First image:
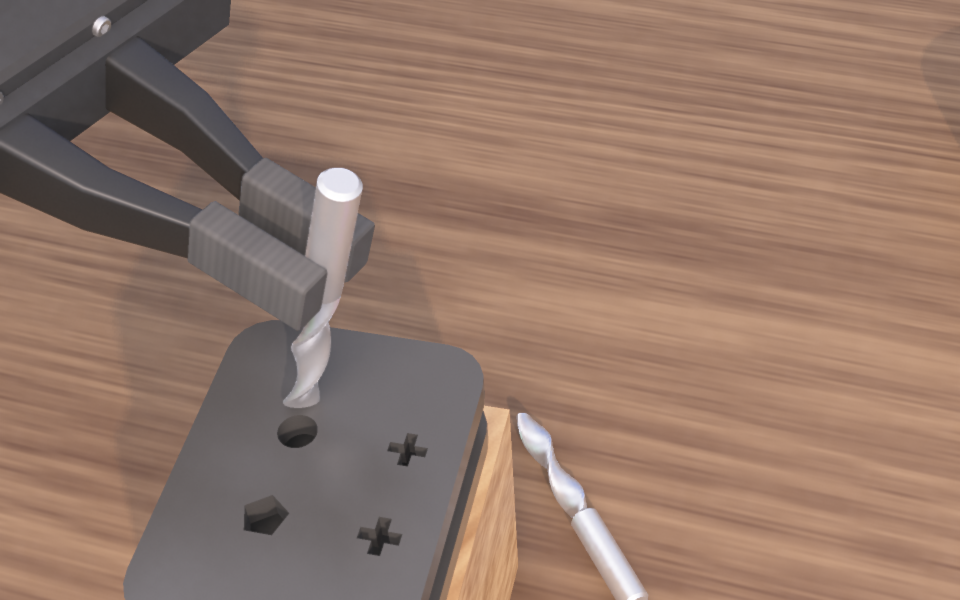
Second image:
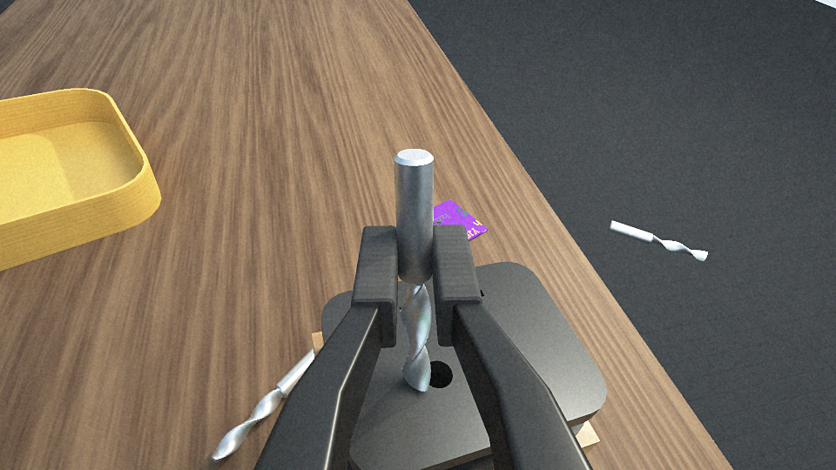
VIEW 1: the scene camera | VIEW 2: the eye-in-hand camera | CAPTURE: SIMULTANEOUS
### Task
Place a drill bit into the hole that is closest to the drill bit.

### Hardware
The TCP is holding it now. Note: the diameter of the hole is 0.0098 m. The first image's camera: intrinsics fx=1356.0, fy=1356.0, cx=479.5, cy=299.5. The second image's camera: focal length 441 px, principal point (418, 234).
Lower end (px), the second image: (416, 382)
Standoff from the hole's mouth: 1.2 mm
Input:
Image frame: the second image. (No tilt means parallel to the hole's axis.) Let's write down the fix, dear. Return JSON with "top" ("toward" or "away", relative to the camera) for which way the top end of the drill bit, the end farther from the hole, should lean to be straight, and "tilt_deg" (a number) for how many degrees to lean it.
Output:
{"top": "toward", "tilt_deg": 11}
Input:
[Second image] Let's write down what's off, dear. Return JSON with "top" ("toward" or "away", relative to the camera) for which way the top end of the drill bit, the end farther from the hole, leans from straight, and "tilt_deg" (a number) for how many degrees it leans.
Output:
{"top": "away", "tilt_deg": 11}
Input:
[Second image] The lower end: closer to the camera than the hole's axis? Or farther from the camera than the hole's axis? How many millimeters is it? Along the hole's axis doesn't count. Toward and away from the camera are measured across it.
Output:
Closer, 5.6 mm
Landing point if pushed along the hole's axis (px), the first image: (302, 403)
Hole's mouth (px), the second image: (438, 374)
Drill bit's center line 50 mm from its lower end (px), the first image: (325, 267)
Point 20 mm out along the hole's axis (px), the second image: (447, 341)
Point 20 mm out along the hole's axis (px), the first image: (284, 380)
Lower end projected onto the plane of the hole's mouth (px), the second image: (415, 384)
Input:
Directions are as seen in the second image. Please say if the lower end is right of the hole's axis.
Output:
No
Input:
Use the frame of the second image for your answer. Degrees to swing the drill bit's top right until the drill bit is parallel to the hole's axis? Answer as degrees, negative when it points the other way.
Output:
9
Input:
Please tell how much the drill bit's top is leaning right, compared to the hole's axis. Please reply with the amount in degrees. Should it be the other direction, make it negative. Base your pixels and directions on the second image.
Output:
-9
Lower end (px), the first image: (301, 400)
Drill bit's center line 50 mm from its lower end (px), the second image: (414, 252)
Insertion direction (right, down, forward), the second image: [-0.11, 0.71, 0.70]
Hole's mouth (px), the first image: (297, 431)
